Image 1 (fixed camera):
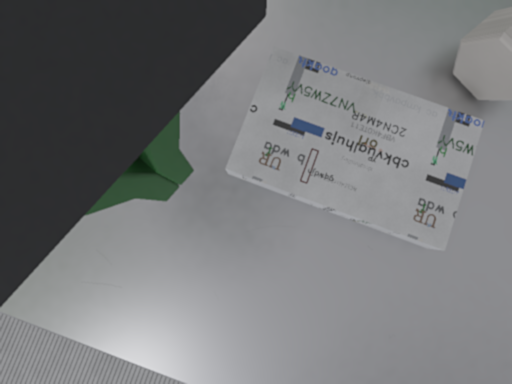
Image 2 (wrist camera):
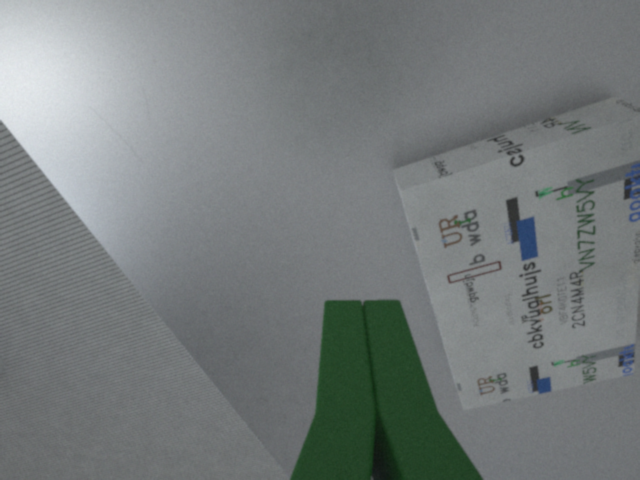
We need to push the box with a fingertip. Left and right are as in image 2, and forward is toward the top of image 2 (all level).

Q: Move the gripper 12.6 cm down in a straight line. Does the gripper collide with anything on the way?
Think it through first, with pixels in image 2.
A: Path of the gripper's tip: (360, 332) to (339, 150)
Height above the table: 10.8 cm to -1.8 cm
After 10.9 cm, a finger hits the table at (340, 183).
Answer: Yes
